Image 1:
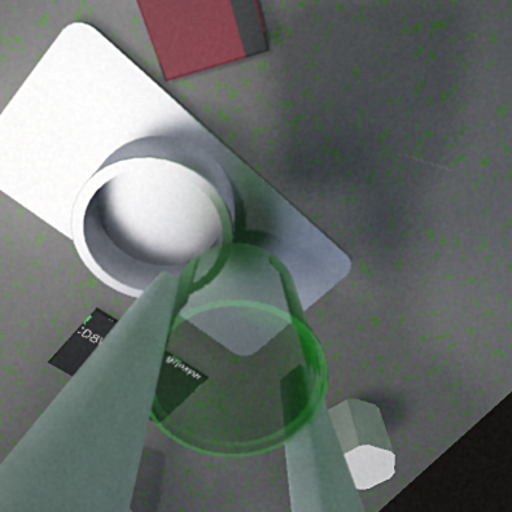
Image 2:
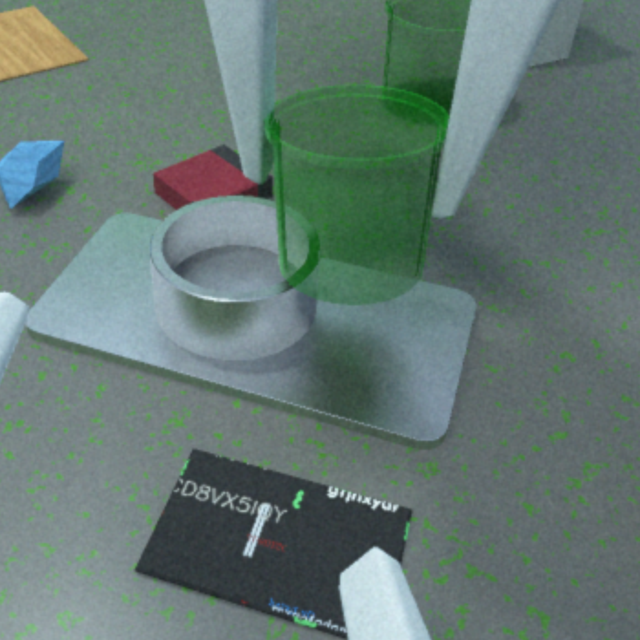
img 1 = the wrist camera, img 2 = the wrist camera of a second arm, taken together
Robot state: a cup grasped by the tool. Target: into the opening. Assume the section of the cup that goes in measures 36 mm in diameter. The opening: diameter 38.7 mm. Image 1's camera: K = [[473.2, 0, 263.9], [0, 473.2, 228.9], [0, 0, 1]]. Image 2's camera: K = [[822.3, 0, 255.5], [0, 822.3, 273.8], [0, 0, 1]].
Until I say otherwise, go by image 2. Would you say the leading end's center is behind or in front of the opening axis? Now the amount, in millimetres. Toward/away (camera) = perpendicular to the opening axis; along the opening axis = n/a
8 mm in front
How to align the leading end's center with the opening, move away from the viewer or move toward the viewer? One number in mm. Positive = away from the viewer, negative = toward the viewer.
8
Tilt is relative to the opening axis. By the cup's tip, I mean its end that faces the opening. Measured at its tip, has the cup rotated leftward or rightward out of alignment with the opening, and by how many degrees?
Rightward, 3°
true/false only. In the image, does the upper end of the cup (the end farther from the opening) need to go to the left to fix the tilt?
false
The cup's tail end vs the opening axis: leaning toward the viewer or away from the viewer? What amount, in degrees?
6 degrees away
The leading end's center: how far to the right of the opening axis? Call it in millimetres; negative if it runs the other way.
30
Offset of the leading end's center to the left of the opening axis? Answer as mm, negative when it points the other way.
-30
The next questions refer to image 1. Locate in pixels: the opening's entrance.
[153, 234]
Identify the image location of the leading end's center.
[236, 299]
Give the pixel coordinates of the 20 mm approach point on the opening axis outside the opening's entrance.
[139, 271]
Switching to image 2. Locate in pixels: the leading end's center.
[350, 262]
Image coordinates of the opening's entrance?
[235, 243]
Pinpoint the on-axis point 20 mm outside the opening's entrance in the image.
[235, 179]
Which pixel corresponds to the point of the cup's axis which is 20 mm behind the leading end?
[353, 192]
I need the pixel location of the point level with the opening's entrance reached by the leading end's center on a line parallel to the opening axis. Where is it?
[350, 269]
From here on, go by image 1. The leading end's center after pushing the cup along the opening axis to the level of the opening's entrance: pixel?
[236, 295]
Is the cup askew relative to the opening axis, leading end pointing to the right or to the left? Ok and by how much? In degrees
1 degree right
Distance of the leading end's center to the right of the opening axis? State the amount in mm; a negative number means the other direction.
26
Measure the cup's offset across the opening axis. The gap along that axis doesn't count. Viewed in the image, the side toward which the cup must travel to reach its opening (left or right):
Left
